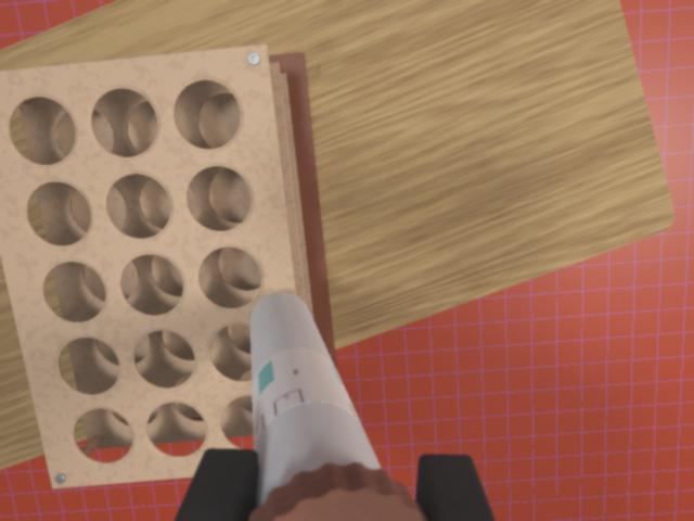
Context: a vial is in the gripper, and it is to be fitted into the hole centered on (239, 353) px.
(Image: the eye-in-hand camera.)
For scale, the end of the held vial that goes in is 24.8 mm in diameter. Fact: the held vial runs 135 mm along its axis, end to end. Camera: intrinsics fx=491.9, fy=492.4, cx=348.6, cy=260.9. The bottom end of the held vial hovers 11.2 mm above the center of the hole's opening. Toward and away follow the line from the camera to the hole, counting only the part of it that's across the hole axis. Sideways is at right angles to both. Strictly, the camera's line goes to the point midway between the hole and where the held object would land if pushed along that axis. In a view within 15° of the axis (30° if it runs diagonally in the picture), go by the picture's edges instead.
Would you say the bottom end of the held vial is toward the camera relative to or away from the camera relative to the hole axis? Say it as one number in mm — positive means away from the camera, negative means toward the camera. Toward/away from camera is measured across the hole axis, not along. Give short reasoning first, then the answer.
Tip at (280, 320), hole at (239, 353)
Gap along the axis ≈ 11.2 mm
Pushed straight in, it lands at (284, 313)
Its miss has a component of 56.5 px toward the camera
Scale that way ≈ 2.17 px/mm
Offset = 56.5 / 2.17 = 26.0 mm
=> -26.0
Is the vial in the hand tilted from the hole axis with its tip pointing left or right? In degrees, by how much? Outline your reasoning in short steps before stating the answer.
Tip at (280, 320)
50 mm back along its center line: (291, 366)
If it were straight, that would be at (258, 367)
The difference has a component of 28.3 px right
At about 3.16 px/mm, that's 28.3 / 3.16 = 9.0 mm
Its rear end leans asin(9.0 / 50) = 10° that way, so its tip points left
=> 10° left
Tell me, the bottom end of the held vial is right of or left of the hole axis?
right
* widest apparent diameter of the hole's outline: 62 px
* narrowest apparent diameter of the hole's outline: 58 px
